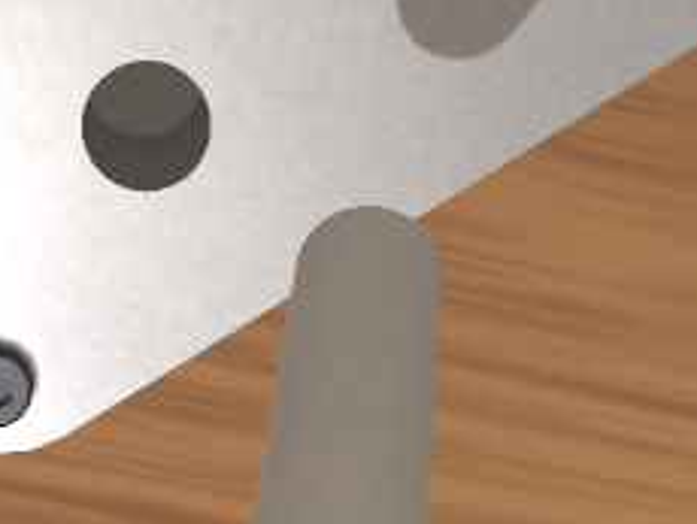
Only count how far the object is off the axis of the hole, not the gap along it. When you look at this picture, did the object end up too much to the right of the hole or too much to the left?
right
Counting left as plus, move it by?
12 mm
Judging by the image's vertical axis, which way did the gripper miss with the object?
Down
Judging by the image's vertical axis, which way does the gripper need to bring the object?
Up
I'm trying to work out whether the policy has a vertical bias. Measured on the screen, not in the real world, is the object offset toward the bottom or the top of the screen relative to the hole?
Bottom
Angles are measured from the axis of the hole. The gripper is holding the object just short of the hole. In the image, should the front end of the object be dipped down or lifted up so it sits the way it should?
down
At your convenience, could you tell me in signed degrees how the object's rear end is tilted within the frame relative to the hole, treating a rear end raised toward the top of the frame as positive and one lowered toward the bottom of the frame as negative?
-6.9°
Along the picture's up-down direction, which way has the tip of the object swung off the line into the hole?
Upward
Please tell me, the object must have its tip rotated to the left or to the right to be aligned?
To the left.
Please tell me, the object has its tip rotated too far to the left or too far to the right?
Too far to the right.
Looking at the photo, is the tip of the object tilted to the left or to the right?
To the right.
